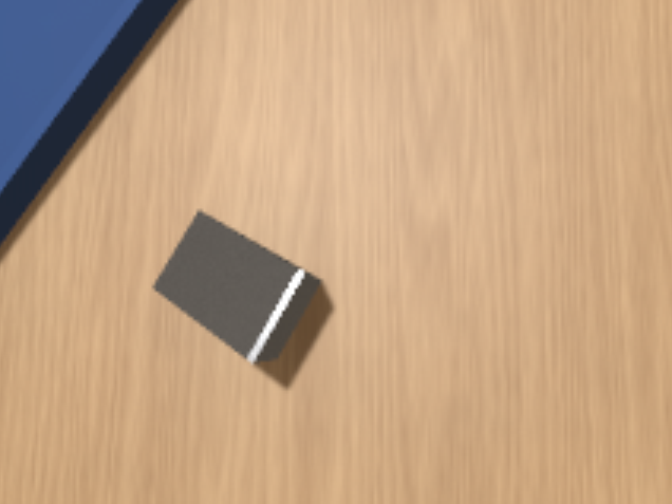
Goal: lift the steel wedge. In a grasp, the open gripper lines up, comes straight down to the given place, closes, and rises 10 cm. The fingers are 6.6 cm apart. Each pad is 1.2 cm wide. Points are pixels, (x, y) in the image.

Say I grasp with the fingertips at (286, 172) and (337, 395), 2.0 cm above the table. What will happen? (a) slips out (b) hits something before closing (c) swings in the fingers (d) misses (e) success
a
